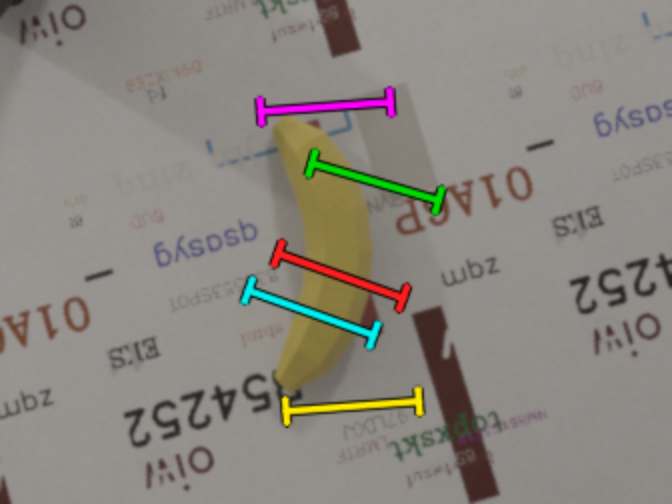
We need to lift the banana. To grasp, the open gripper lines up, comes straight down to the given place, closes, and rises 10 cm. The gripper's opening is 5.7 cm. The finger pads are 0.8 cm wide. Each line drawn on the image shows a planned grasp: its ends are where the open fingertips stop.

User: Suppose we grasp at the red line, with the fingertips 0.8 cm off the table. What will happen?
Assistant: It's held firmly, and lifts cleanly.
